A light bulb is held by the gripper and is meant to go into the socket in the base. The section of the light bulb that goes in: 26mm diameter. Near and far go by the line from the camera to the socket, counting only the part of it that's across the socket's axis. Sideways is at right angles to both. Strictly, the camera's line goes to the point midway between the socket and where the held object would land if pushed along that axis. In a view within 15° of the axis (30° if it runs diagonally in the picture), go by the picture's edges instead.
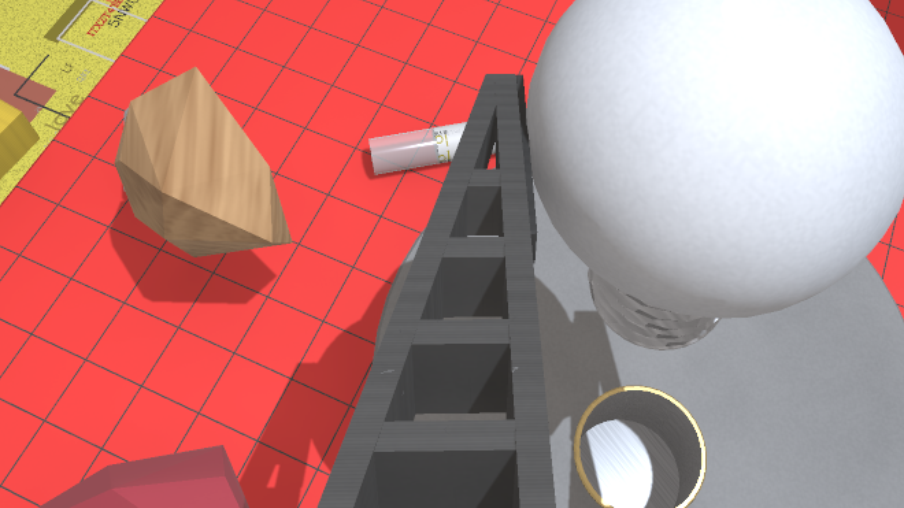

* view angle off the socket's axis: 16 degrees
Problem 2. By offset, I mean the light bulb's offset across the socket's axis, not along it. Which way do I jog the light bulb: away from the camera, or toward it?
toward
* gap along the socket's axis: 56.9 mm
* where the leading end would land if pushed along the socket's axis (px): [614, 378]
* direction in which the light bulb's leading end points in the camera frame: [0.01, 0.52, 0.85]
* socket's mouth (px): [640, 450]
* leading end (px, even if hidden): [657, 284]
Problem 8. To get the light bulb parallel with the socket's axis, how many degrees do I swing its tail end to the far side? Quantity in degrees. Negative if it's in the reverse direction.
2
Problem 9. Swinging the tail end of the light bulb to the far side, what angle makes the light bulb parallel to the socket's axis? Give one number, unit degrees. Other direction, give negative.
2
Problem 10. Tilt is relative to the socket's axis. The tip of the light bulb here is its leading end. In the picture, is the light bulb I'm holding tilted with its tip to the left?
No
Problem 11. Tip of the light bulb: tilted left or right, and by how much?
Right by 2°
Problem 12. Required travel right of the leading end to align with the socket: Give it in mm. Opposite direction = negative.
12.8
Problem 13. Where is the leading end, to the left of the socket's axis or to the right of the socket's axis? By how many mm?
12.8 mm left
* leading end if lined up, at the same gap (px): [693, 373]
